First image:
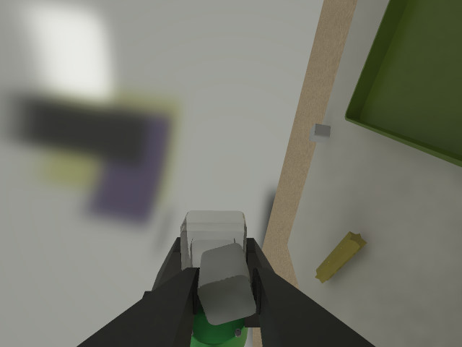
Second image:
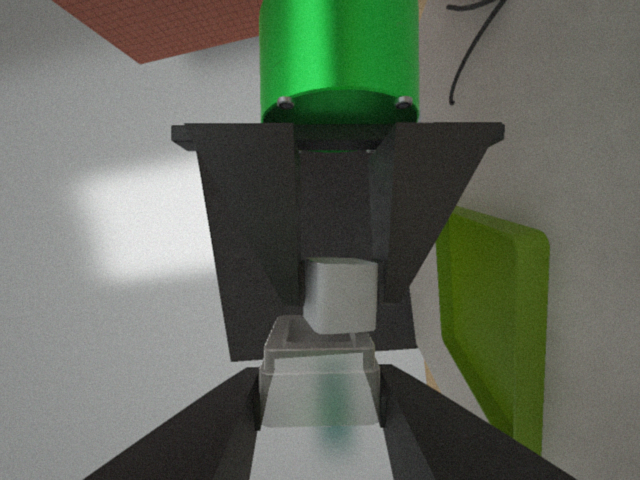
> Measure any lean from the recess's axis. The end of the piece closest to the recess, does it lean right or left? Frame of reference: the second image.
It leans left.
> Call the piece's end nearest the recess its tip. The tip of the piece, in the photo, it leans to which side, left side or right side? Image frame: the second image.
left
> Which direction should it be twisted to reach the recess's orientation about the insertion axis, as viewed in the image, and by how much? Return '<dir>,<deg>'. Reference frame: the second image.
clockwise,16
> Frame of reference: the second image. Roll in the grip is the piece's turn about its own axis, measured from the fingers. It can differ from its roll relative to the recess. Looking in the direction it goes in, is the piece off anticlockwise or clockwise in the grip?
anticlockwise
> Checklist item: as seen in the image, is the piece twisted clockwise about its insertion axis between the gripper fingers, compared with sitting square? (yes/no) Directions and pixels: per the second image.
No
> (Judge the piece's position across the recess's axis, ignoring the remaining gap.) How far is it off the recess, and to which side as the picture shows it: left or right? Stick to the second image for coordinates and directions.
7.2 mm to the right
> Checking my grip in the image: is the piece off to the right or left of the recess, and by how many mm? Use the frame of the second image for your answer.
Right, 7.2 mm
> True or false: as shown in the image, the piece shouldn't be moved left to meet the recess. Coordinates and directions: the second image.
False
